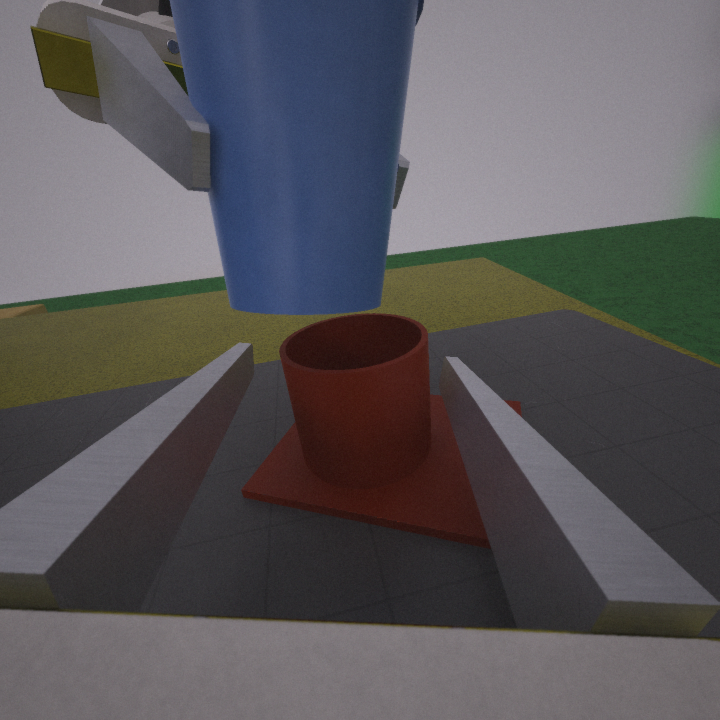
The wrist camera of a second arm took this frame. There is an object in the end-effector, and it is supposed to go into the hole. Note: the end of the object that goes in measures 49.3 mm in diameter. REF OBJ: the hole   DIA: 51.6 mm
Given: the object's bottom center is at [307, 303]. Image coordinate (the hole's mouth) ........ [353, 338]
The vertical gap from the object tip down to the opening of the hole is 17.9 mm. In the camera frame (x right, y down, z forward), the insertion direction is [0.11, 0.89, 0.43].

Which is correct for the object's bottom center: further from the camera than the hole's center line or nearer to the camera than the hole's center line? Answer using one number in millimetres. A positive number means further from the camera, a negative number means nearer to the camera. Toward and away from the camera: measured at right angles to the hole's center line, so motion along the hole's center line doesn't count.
-7.5
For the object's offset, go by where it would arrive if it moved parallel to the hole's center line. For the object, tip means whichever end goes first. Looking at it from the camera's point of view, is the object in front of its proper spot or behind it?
front
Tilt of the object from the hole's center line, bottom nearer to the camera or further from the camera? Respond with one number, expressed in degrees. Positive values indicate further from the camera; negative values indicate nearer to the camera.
-9.1
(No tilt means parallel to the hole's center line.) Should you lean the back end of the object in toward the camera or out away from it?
toward
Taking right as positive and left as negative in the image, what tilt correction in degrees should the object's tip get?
8.0°
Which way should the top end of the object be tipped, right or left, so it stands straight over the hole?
It should be tipped left.
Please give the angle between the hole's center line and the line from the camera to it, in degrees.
67.9°
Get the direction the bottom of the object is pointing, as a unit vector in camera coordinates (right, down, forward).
[-0.01, 0.96, 0.28]
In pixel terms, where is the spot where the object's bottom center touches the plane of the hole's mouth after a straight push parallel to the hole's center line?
[316, 351]
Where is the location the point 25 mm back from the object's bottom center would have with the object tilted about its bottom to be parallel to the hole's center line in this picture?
[293, 225]
